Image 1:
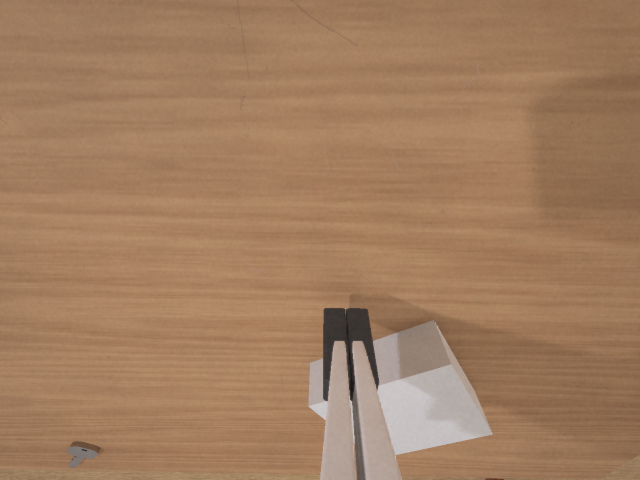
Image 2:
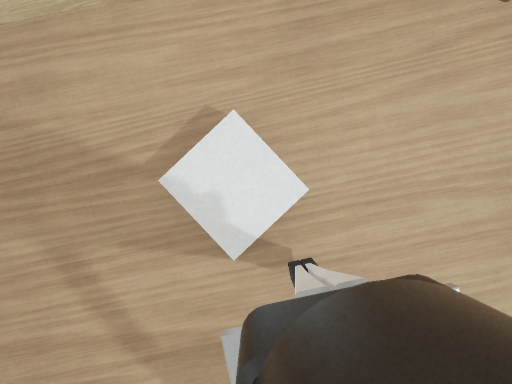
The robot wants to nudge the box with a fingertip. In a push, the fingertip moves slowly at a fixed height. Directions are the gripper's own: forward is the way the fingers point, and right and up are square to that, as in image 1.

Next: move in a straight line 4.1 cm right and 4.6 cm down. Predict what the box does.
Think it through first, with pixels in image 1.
The push goes from (344, 318) to (421, 381).
In image 1, it goes mostly right.
The center of mass is at (400, 398). Projected to the push's height, it's at (401, 403).
The push's line passes above the center of mass.
Pushing right, above the center of mass, turns it clockwise.
Answer: It slides, and turns clockwise by about 25° (seen from above).
